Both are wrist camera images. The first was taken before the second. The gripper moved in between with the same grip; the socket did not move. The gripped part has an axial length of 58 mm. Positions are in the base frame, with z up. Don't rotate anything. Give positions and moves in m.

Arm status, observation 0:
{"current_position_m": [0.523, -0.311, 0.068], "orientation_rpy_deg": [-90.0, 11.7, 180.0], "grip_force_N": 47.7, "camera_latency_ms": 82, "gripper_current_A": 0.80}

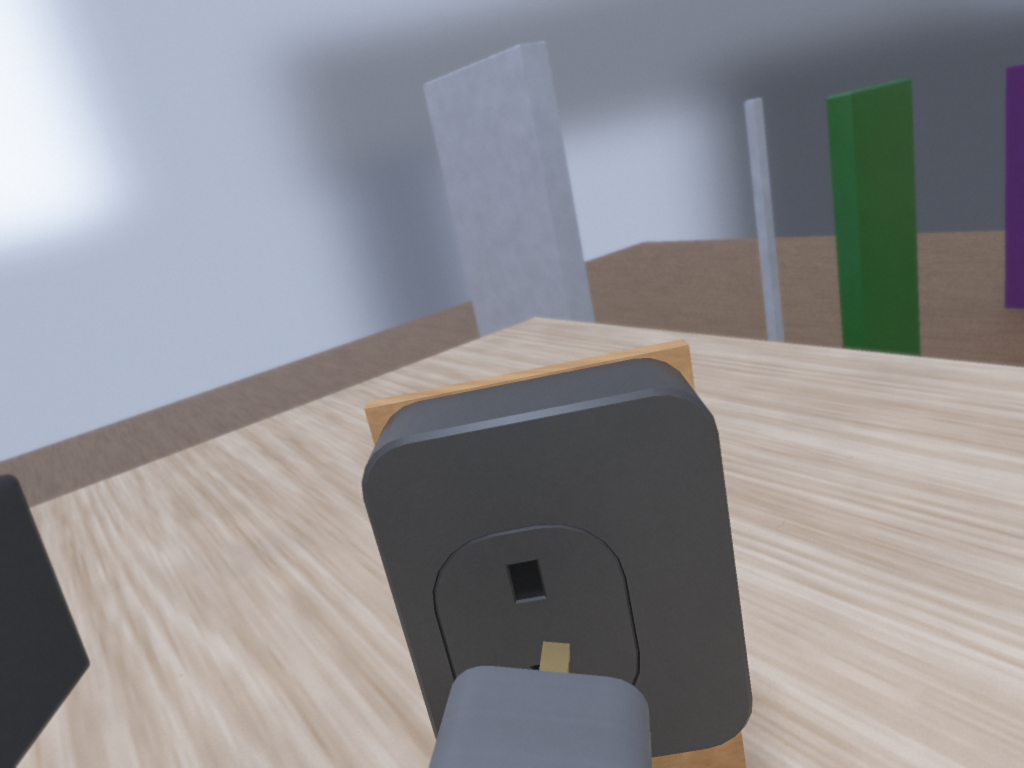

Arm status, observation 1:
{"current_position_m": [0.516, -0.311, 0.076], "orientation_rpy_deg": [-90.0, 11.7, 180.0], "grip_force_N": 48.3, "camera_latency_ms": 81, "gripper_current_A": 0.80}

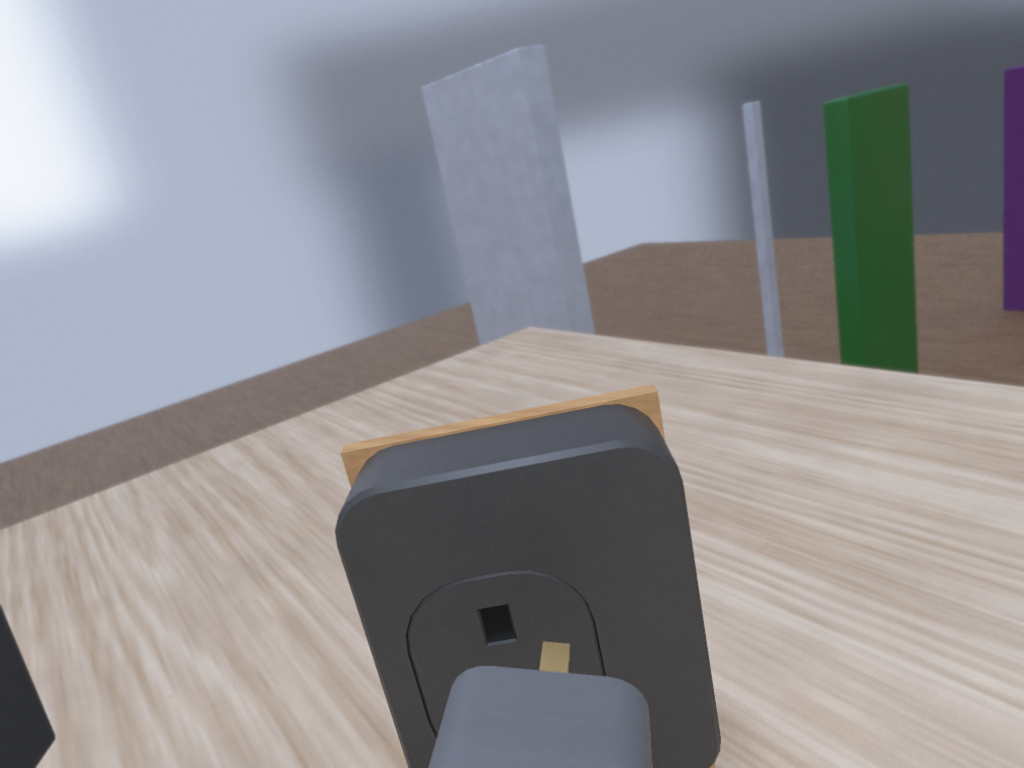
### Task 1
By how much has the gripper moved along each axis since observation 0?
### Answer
[-0.007, 0.000, 0.008]
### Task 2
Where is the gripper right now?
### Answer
[0.516, -0.311, 0.076]
